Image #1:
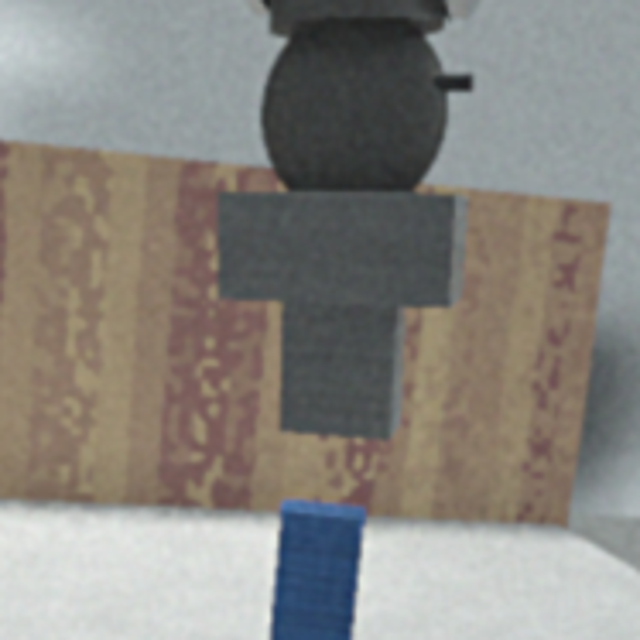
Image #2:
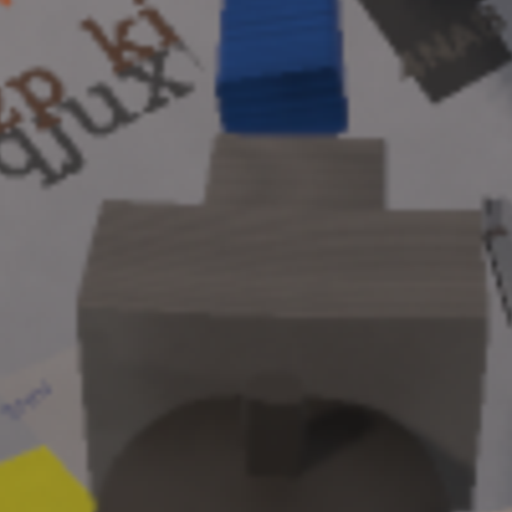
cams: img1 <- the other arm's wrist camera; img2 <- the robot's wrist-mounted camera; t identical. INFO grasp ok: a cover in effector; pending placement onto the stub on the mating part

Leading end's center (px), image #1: [340, 428]
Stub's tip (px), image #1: [323, 508]
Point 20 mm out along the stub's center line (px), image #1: [334, 398]
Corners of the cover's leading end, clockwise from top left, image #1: [277, 432], [296, 417], [401, 424], [390, 441]
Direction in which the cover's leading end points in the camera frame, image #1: [-0.01, 0.98, 0.20]
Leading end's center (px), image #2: [299, 182]
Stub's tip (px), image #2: [282, 107]
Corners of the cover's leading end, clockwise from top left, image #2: [212, 131], [386, 136], [383, 230], [214, 226]
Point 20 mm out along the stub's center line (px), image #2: [282, 192]
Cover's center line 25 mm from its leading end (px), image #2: [288, 321]
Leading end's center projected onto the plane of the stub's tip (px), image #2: [298, 119]
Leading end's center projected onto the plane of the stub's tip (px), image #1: [332, 512]

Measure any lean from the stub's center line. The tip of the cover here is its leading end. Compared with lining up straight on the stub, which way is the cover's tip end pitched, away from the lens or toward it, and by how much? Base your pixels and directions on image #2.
Toward the lens, 4°

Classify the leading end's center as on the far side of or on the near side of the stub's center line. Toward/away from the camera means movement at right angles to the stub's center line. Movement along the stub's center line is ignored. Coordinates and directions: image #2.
Far side

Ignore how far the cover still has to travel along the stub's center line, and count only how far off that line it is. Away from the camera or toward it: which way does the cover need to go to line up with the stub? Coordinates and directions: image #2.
toward

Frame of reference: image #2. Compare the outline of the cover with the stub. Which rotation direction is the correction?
Counterclockwise

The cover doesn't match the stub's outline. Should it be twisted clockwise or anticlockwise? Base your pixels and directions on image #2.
anticlockwise

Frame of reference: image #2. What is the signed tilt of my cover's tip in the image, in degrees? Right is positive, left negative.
3°

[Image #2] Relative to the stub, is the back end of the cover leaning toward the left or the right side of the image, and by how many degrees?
Toward the left side, 3 degrees

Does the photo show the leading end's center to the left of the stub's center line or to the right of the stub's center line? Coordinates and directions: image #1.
Right

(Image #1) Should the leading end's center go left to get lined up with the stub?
Yes

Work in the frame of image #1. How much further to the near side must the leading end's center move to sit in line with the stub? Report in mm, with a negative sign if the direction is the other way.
-2.0

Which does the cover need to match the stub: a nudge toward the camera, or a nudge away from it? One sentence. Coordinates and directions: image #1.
It needs a nudge away from the camera.
